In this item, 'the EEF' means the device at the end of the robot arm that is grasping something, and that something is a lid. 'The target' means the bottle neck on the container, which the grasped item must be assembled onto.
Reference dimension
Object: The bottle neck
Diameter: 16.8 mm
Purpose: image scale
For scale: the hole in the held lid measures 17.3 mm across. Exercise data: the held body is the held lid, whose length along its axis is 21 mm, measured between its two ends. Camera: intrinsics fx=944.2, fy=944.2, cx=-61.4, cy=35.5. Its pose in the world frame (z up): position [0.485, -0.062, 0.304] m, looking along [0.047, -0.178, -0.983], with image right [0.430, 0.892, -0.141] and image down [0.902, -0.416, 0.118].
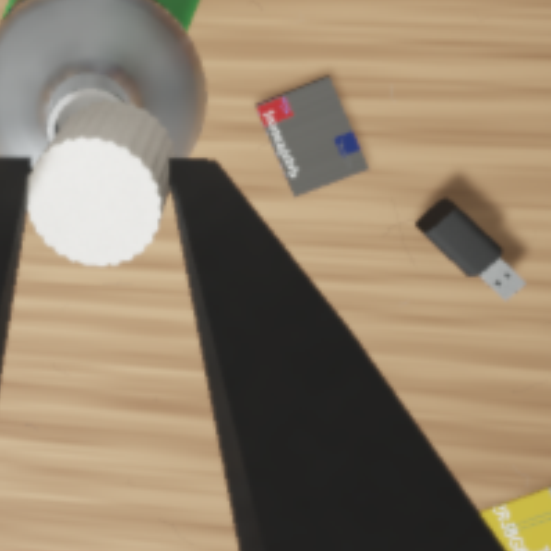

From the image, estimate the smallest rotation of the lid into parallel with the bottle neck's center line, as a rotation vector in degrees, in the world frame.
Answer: [-13, 0, 0]
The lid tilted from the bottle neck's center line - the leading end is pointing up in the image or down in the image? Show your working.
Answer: Leading end at [114, 158]
20 mm back along its center line: [92, 201]
If it were straight, that would be at [119, 189]
The difference has a component of 13.2 px down in the image
At about 6.24 px/mm, that's 13.2 / 6.24 = 2.1 mm
Its tail end leans asin(2.1 / 20) = 6° that way, so its leading end points up in the image
Answer: up
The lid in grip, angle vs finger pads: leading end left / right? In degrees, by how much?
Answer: right, 11°
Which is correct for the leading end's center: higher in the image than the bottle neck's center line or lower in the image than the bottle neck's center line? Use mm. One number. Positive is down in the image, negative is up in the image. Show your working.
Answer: Leading end at [114, 158], bottle neck at [91, 131]
Gap along the axis ≈ 9.1 mm
Pushed straight on, it lands at [112, 146]
Its miss has a component of 13.9 px down in the image
Scale that way ≈ 5.28 px/mm
Offset = 13.9 / 5.28 = 2.6 mm
Answer: +2.6
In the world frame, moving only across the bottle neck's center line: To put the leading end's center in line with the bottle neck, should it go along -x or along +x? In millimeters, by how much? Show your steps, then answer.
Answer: Move right ≈ -4.0 mm, along [0.43, 0.90, 0.00]
Move down in the image ≈ -2.6 mm, along [0.90, -0.43, 0.00]
x: -4.0 × 0.43 + -2.6 × 0.9 = -4.1 mm
Answer: -x, 4.1 mm
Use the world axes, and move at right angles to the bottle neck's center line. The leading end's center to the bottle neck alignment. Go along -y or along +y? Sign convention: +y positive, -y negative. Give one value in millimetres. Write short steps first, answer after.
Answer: Move right ≈ -4.0 mm, along [0.43, 0.90, 0.00]
Move down in the image ≈ -2.6 mm, along [0.90, -0.43, 0.00]
y: -4.0 × 0.9 + -2.6 × -0.43 = -2.5 mm
Answer: -2.5
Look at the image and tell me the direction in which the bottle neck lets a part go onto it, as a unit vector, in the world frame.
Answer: [0.00, 0.00, -1.00]
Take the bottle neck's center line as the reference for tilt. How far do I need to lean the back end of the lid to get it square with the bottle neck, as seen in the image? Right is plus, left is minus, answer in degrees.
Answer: 12°
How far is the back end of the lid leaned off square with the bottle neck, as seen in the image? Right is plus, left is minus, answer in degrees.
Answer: -12°
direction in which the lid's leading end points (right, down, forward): [0.34, -0.22, 0.91]
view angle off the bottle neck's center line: 13°
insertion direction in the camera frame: [0.14, -0.12, 0.98]
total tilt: 14°
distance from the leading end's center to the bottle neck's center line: 4.8 mm
